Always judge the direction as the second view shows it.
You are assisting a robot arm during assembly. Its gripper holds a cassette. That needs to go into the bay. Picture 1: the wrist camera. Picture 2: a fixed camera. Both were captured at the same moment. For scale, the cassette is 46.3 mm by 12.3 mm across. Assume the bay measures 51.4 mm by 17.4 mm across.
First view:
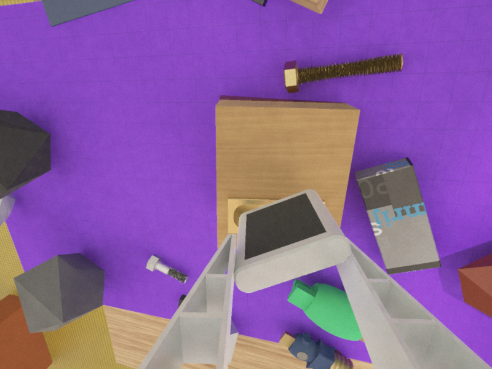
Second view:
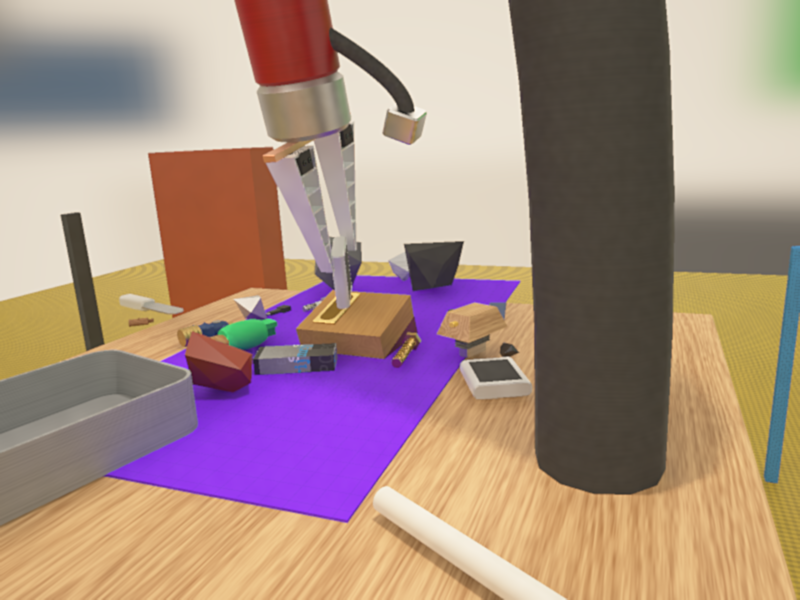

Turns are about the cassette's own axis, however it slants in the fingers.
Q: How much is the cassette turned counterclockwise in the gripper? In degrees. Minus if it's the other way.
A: 23.4
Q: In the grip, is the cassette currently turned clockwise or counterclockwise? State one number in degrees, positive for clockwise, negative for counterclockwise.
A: -23.4
